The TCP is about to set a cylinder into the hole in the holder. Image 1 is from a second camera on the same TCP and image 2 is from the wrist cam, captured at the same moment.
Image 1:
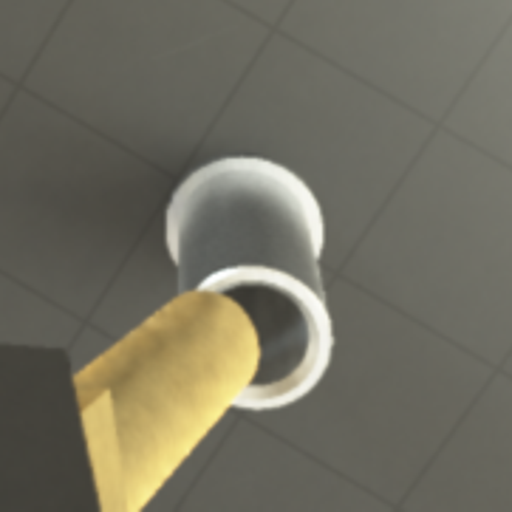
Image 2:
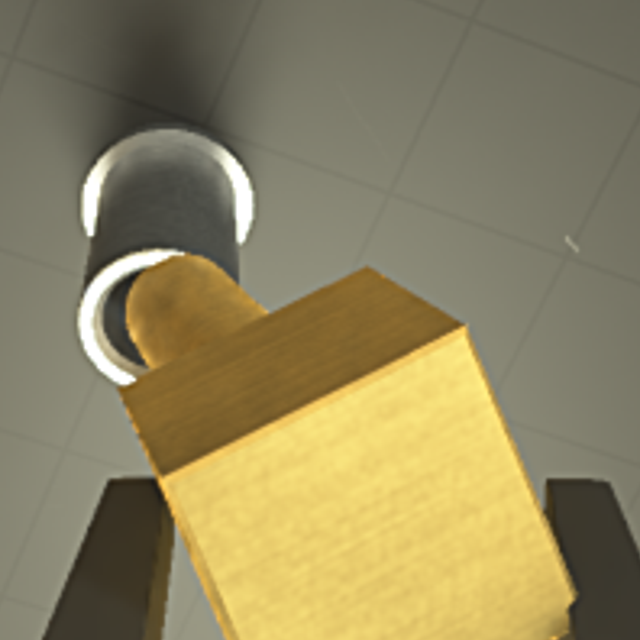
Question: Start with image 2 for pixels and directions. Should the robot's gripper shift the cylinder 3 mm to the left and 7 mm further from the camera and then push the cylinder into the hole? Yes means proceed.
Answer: No. Tilt the cylinder's tail end 9° to the left and 20° further from the camera, pivoting on its tip. Then make that move, and push it straight in.
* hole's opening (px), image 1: (254, 340)
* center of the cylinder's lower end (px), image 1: (206, 344)
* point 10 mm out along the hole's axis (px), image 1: (257, 381)
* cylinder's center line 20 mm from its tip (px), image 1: (158, 389)
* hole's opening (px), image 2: (159, 323)
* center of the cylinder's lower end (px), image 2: (181, 310)
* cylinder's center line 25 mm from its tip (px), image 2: (218, 354)
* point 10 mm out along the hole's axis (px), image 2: (156, 365)
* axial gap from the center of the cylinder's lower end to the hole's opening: 9 mm
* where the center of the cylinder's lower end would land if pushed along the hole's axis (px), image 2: (183, 274)
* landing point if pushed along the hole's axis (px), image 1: (205, 309)
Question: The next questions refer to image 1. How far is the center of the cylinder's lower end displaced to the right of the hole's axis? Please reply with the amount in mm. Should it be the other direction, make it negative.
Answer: -6
